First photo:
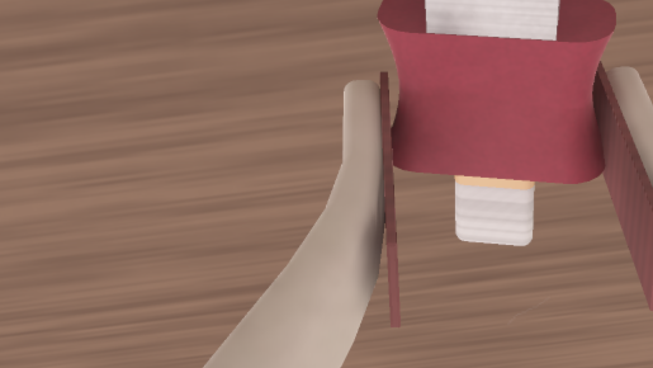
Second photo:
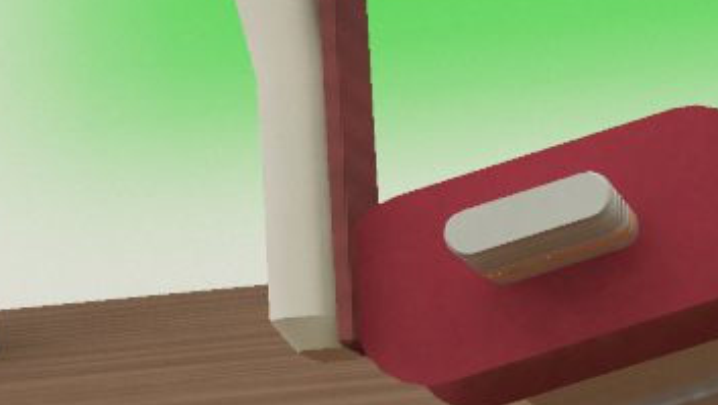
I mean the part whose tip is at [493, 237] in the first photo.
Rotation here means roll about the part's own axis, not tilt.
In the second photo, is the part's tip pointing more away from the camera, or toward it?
Toward
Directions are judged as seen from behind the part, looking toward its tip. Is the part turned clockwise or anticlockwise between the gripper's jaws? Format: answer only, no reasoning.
Clockwise
